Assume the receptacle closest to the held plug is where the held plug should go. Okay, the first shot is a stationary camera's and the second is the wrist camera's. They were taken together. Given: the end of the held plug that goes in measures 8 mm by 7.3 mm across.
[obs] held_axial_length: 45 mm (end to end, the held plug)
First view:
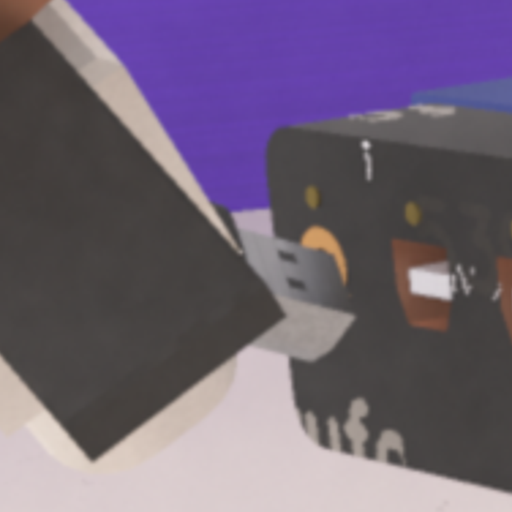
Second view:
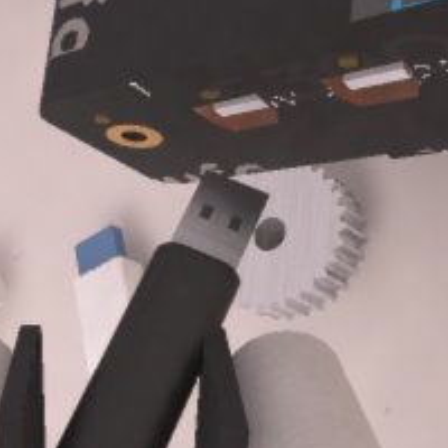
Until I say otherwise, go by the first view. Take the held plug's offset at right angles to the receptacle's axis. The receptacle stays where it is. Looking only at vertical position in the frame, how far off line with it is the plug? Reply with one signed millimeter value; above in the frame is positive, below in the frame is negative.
-1 mm
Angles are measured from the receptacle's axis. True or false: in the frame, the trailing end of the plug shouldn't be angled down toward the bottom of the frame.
False
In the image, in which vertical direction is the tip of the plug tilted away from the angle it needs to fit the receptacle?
Down
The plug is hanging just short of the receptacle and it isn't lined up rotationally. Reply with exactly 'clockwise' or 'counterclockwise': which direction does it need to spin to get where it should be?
counterclockwise
